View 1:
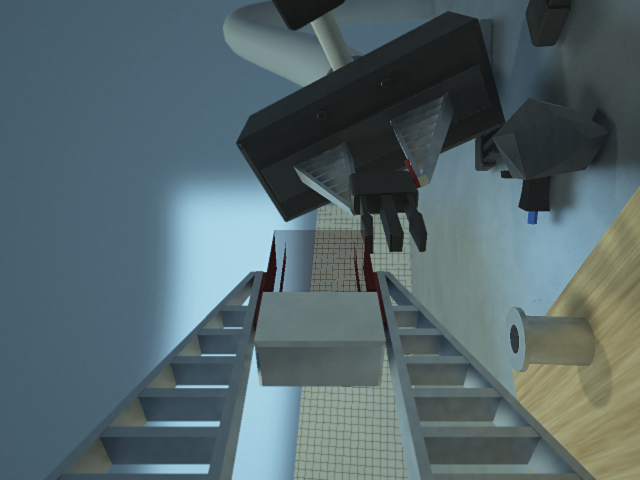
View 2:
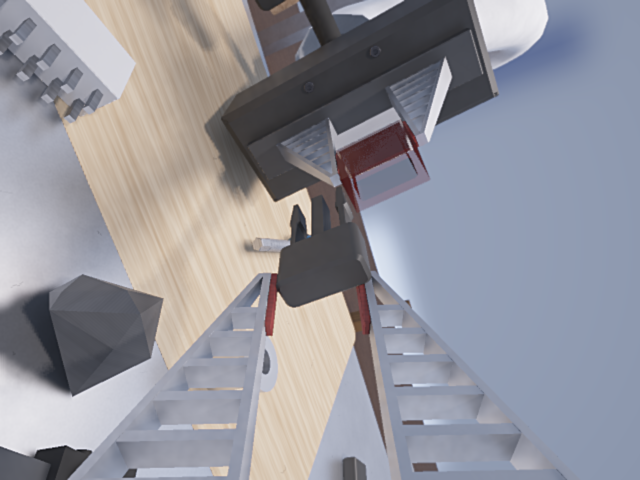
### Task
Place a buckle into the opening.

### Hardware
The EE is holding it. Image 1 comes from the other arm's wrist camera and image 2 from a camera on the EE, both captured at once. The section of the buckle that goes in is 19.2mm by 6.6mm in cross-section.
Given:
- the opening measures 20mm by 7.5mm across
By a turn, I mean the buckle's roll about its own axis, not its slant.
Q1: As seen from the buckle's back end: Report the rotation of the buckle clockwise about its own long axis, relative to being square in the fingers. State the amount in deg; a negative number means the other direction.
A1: -24
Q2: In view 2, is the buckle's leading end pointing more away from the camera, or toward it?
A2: Away
